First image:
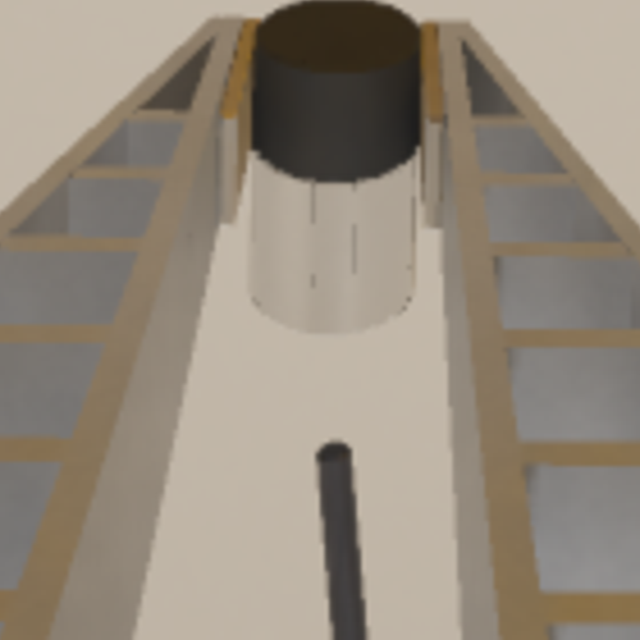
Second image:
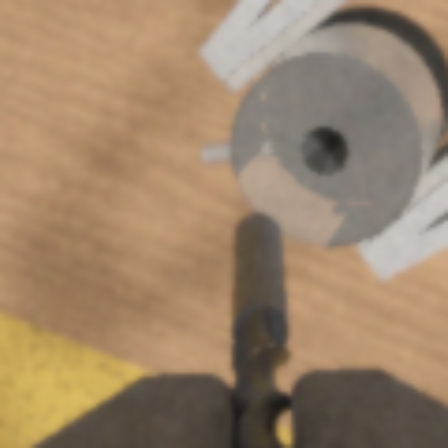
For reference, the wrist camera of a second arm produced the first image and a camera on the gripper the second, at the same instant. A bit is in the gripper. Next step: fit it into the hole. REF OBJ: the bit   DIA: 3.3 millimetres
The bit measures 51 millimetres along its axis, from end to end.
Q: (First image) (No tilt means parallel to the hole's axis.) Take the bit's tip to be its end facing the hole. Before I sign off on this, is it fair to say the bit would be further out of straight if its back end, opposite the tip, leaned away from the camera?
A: No

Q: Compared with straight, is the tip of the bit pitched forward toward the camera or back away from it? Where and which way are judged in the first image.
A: The tip is pitched back away from the camera.

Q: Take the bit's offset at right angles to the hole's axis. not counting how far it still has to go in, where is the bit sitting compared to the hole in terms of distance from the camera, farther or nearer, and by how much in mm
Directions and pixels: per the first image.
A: farther, 2.6 mm

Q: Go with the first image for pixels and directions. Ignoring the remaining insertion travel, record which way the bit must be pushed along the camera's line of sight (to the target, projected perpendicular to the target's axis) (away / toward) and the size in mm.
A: Toward, 2.6 mm

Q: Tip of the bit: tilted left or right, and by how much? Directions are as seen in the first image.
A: Left by 6.4°

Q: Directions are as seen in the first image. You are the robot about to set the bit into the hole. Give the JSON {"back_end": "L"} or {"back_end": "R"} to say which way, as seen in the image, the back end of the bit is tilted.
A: {"back_end": "R"}

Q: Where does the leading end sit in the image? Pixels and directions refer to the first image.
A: (333, 449)

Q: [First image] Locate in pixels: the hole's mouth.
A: (332, 287)

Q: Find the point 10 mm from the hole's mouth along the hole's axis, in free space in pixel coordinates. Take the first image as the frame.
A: (329, 391)

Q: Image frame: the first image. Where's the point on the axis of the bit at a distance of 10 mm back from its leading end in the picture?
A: (342, 558)

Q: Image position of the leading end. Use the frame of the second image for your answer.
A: (257, 236)

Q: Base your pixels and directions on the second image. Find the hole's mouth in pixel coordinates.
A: (324, 151)

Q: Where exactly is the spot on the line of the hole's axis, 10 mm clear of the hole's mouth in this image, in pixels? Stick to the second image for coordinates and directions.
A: (302, 181)

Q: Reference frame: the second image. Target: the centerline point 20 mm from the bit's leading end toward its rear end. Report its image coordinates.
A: (260, 319)

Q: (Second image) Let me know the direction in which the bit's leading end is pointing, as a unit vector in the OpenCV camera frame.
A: [-0.02, 0.00, 1.00]

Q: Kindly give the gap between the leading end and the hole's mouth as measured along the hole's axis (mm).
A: 17.7

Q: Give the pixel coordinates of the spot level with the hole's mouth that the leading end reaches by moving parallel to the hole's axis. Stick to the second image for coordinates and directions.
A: (301, 177)

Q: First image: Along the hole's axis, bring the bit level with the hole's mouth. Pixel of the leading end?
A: (338, 270)

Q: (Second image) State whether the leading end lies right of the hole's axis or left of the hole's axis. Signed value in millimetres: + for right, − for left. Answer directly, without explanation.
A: -1.7

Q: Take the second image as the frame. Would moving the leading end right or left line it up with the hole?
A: right
